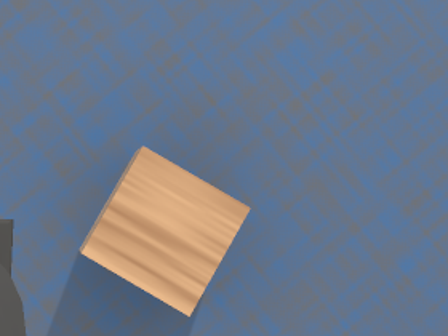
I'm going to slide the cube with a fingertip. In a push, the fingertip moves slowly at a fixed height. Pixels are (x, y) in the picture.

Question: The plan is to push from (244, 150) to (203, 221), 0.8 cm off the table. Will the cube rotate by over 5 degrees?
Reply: Yes.
